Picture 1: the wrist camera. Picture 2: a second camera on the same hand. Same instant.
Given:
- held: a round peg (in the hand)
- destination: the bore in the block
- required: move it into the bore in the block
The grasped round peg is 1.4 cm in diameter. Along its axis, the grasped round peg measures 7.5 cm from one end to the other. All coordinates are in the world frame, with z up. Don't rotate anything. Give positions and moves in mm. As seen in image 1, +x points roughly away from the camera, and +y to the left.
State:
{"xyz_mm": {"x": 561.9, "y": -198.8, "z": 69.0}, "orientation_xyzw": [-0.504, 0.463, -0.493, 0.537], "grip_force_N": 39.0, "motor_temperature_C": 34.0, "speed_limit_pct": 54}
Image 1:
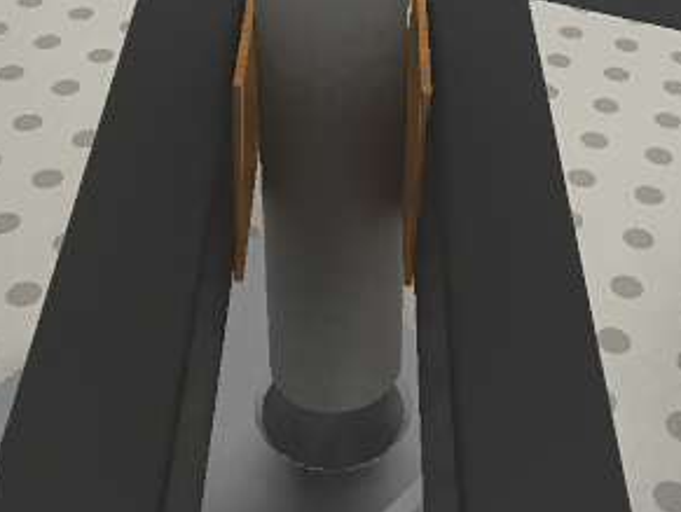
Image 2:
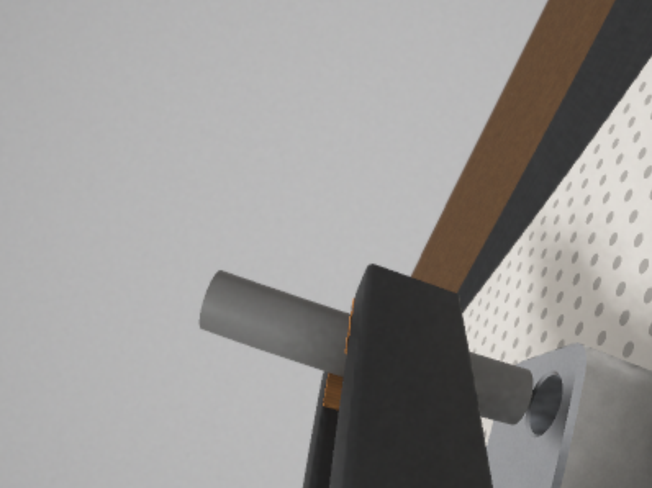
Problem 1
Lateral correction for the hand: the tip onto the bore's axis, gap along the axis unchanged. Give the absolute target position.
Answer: {"x": 562.2, "y": -198.8, "z": 69.0}
